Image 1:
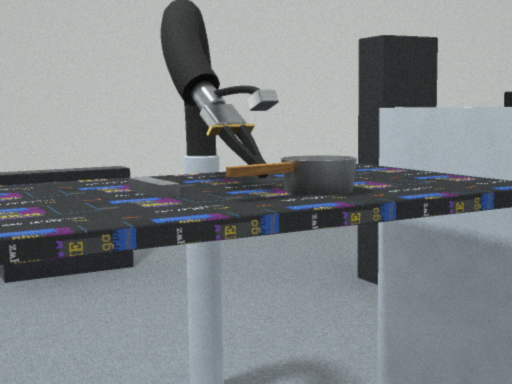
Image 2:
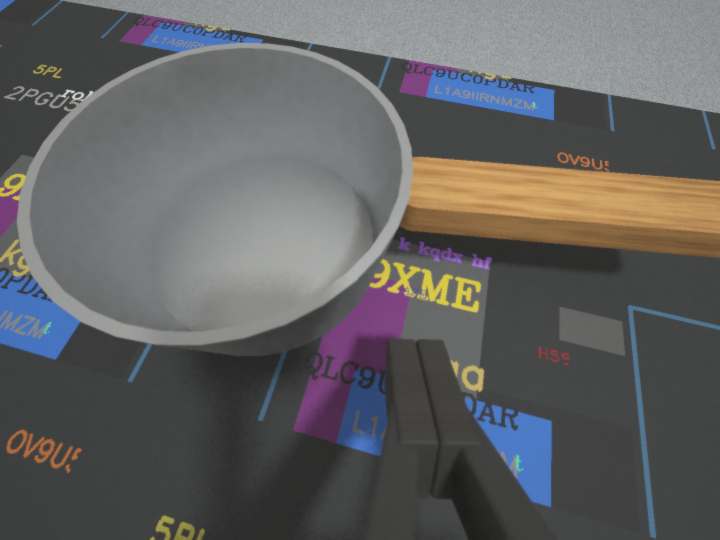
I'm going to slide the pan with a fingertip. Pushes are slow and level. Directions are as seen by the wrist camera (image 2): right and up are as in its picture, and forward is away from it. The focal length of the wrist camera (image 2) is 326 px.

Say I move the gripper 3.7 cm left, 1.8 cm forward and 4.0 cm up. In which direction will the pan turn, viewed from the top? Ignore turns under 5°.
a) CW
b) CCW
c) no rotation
c

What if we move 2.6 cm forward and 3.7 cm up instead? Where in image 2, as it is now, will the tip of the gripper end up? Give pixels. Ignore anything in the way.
[402, 253]
